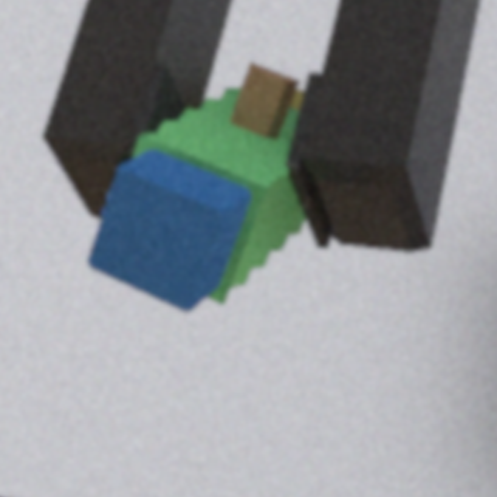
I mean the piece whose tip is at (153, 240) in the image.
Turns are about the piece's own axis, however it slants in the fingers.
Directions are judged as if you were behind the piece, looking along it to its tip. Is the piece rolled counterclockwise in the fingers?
yes
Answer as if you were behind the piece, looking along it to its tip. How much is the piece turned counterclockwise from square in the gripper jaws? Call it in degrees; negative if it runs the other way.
+19
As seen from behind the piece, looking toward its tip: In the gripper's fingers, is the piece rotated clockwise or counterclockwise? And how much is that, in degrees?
counterclockwise, 19°
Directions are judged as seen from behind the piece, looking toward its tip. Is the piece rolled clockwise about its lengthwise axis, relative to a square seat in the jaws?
no
